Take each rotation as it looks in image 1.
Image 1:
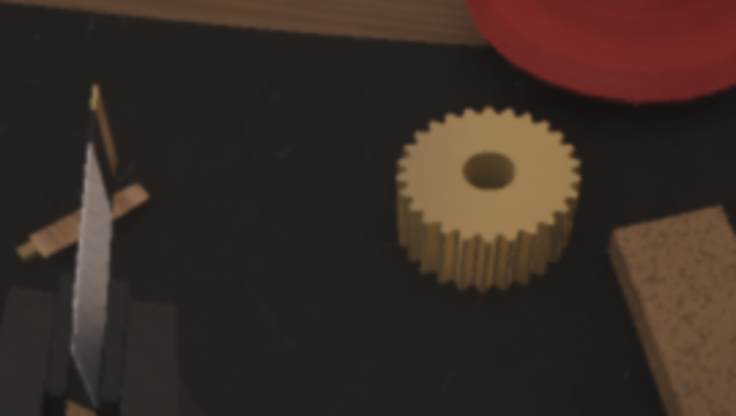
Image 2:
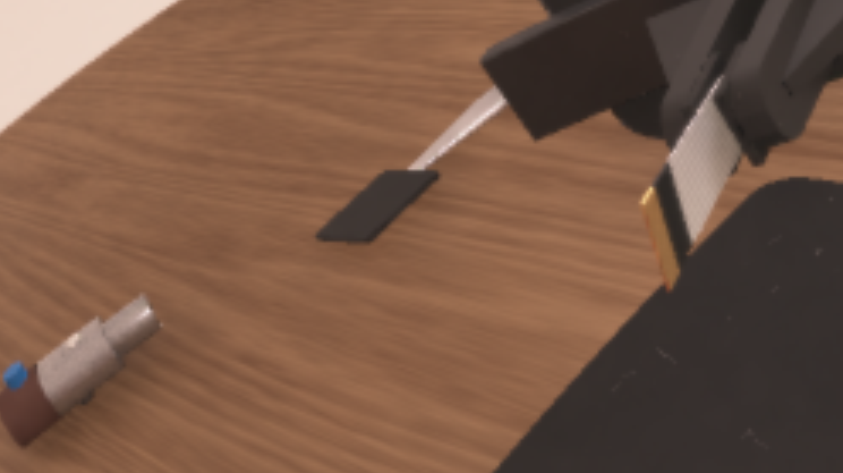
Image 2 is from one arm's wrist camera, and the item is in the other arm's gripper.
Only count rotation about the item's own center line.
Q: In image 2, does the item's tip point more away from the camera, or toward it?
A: toward

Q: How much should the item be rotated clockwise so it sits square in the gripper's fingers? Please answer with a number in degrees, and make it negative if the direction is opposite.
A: +15

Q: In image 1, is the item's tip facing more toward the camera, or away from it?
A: away

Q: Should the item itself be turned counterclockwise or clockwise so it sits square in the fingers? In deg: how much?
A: clockwise, 15 deg
